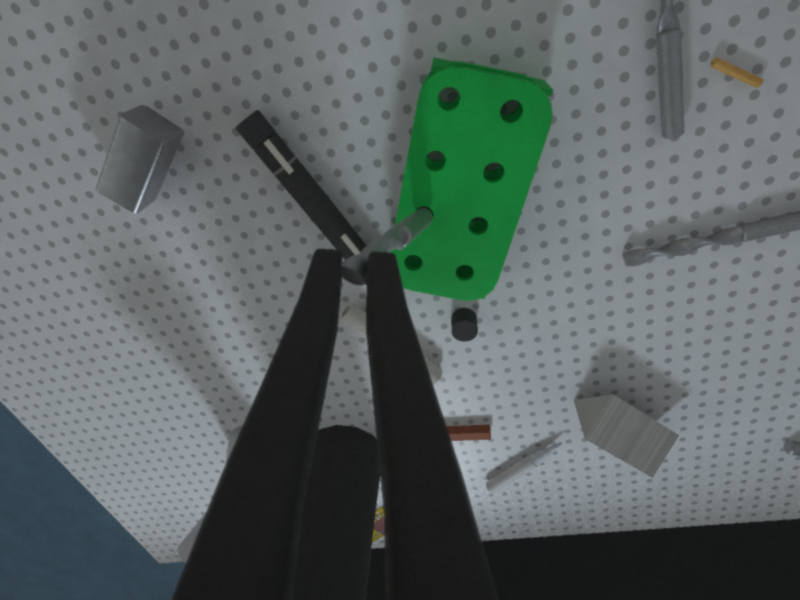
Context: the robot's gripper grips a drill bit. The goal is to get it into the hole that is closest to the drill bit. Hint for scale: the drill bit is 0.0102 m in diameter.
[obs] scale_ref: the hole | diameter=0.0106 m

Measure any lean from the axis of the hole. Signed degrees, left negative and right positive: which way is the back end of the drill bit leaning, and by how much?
-11°

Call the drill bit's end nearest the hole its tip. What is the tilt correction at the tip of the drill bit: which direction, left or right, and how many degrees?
Left, 11°

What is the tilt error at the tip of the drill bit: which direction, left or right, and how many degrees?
Right, 11°

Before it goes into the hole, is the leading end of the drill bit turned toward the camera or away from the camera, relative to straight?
away

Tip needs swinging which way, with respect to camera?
Toward the camera.

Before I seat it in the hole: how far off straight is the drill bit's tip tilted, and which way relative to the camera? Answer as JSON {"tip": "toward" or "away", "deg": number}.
{"tip": "away", "deg": 14}
